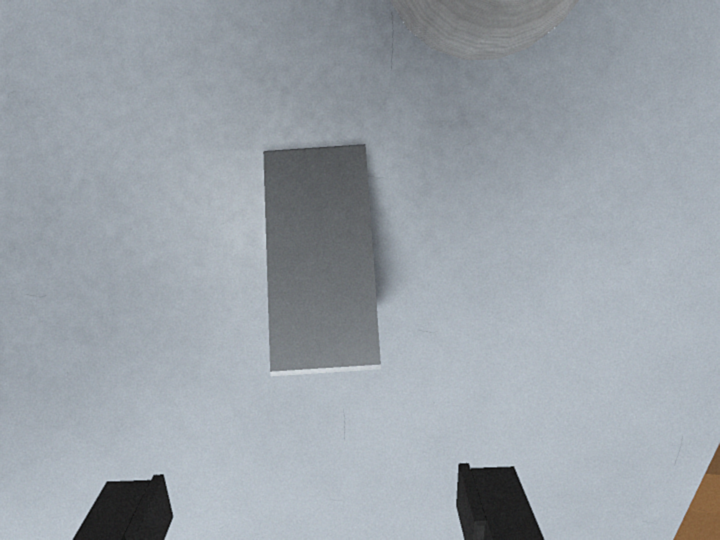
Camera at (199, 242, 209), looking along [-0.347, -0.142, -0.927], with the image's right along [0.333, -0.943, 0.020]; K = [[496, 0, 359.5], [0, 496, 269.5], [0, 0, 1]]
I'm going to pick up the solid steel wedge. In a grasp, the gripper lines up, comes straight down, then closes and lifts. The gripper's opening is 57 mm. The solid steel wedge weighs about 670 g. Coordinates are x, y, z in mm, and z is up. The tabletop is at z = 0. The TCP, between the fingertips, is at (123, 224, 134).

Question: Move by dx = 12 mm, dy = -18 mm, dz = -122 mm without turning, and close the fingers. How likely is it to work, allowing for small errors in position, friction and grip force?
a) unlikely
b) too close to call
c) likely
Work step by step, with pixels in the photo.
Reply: Open fingertips: (314, 254) and (448, 250)
Their height above the table: 12 mm
Way in: a finger hits the solid steel wedge at (310, 285).
Answer: a
